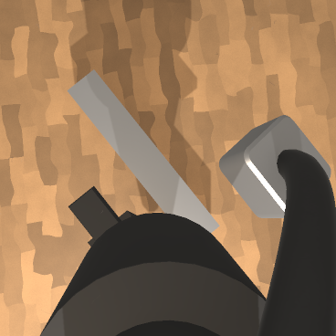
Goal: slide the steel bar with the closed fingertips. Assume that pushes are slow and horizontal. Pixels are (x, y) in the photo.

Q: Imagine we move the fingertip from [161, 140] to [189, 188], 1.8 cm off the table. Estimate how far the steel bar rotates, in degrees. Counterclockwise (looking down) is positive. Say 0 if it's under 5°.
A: 0
